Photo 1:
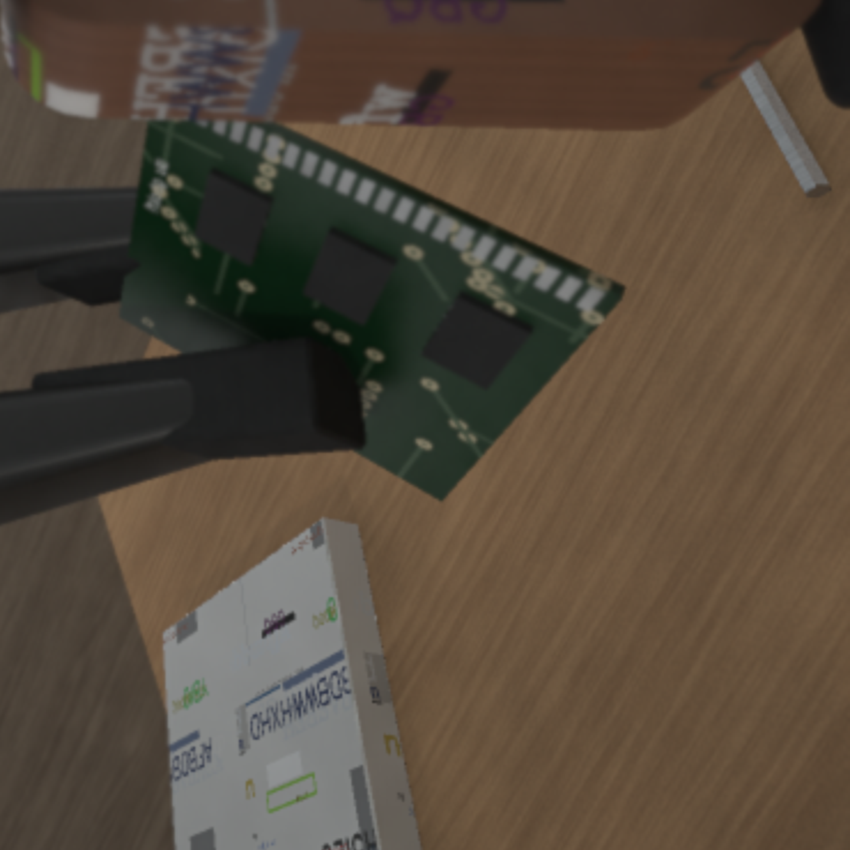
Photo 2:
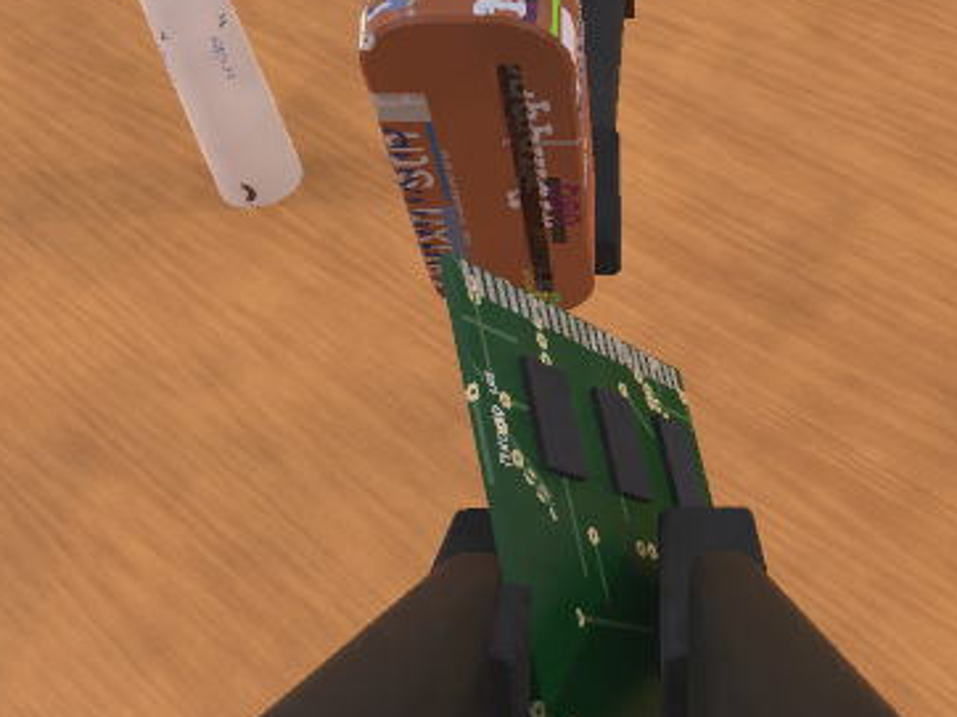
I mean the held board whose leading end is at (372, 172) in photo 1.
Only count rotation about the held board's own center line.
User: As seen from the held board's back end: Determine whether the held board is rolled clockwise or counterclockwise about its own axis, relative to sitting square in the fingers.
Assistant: counterclockwise

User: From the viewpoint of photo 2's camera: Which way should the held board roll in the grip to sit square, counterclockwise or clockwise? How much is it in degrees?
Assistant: 31 deg clockwise

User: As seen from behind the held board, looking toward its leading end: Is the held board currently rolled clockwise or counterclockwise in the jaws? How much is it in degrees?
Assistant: 31 deg counterclockwise

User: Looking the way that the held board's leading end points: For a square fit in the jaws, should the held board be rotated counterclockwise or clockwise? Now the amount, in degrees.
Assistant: 31 deg clockwise
